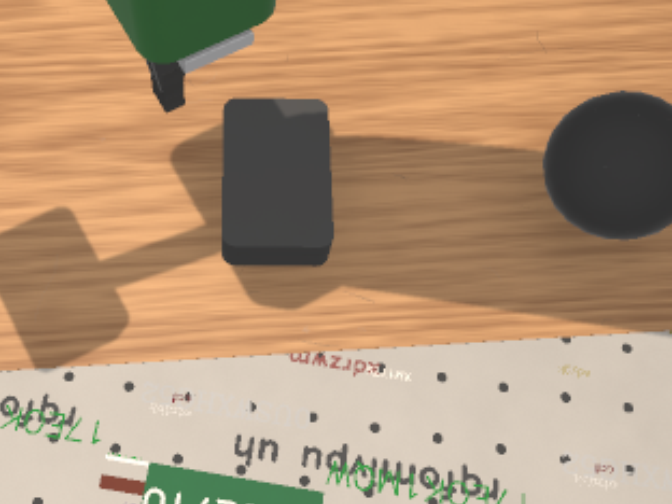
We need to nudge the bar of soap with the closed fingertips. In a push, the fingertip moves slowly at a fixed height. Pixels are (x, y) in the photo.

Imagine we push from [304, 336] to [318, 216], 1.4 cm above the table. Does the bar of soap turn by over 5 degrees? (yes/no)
yes
